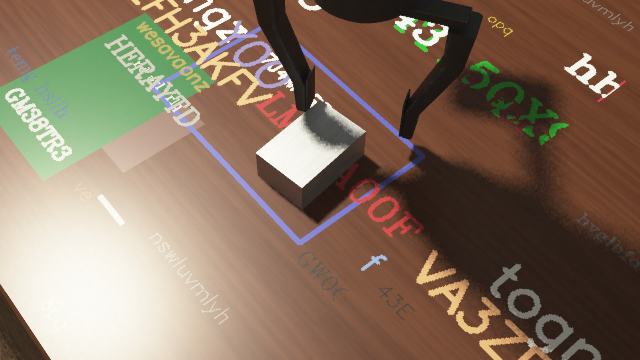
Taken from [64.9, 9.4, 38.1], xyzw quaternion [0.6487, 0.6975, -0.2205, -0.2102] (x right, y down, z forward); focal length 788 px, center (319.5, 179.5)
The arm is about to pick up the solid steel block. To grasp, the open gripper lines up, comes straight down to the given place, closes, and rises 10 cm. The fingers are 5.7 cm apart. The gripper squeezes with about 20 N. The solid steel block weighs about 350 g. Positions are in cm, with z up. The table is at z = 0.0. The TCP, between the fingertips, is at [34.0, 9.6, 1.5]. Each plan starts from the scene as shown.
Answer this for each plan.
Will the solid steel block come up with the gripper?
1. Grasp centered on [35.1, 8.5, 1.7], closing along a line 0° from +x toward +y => No
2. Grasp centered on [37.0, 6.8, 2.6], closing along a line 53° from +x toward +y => No
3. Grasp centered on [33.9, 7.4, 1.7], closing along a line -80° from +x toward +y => No
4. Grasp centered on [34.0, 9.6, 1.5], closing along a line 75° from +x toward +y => No
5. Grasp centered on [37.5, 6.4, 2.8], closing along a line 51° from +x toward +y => No
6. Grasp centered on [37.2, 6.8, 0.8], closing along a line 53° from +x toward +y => Yes
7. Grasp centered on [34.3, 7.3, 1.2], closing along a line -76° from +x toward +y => No
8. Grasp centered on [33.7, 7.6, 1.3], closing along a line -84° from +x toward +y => No
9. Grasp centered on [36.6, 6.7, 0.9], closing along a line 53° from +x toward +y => Yes
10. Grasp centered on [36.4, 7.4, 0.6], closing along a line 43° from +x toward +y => Yes
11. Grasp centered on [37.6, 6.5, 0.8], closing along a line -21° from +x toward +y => No
